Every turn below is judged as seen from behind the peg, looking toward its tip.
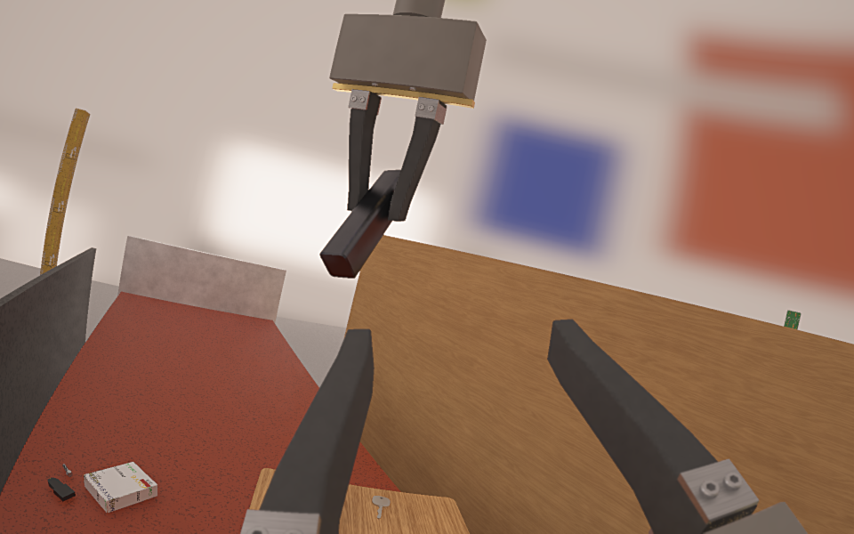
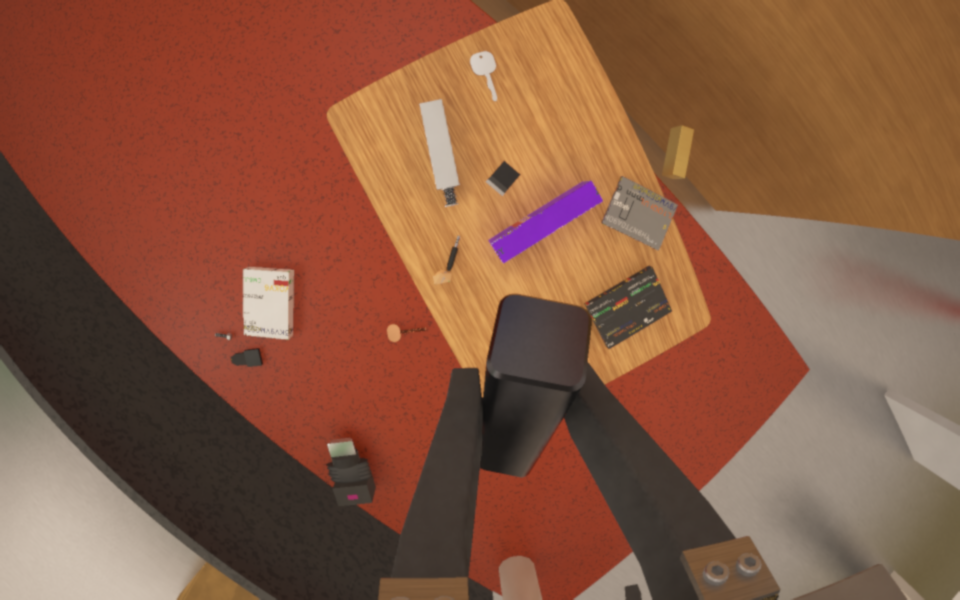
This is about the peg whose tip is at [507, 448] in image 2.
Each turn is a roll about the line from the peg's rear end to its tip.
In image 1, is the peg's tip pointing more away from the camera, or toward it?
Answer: toward
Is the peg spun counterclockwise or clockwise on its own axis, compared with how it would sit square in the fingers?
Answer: clockwise
